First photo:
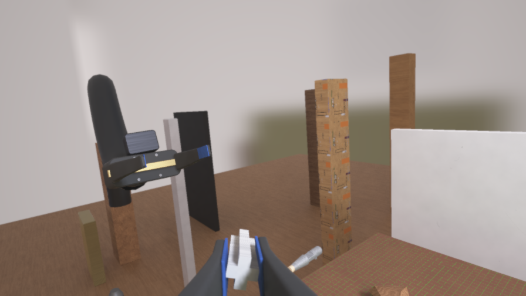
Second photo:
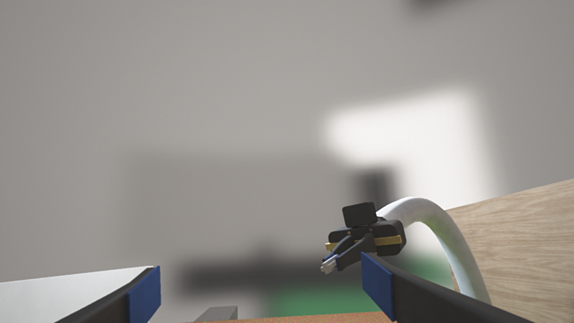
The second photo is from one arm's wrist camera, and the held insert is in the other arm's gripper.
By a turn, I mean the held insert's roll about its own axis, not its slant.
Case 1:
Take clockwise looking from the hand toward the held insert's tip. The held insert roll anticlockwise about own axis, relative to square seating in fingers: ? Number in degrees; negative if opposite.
-12
